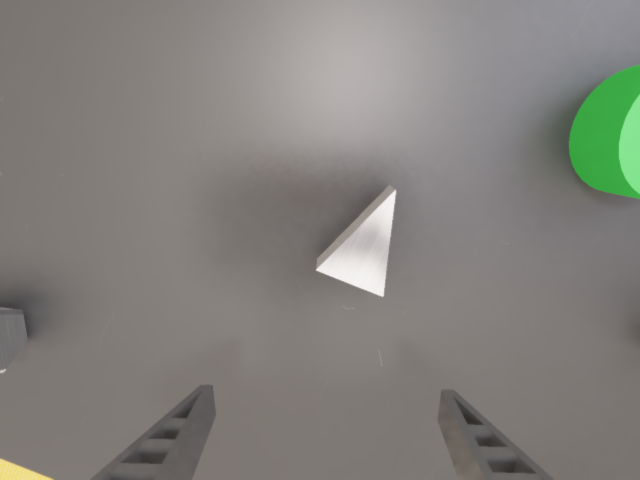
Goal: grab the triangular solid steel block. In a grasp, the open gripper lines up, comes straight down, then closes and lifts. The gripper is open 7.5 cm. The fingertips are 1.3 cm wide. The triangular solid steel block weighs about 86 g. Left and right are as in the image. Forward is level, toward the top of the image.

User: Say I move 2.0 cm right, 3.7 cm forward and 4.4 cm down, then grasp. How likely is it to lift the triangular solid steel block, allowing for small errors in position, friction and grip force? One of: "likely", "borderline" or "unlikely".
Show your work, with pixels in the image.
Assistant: Open fingertips: (286, 253) and (463, 254)
Their height above the table: 1.8 cm
Way in: clear.
Between the pads: nothing. They close 0.3 cm short of it.
Answer: unlikely

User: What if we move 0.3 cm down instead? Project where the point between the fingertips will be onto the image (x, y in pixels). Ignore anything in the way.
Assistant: (326, 395)

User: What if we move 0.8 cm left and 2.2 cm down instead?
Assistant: (305, 359)

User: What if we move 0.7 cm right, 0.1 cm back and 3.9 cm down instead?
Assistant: (342, 337)

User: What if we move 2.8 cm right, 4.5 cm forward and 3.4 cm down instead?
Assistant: (398, 244)
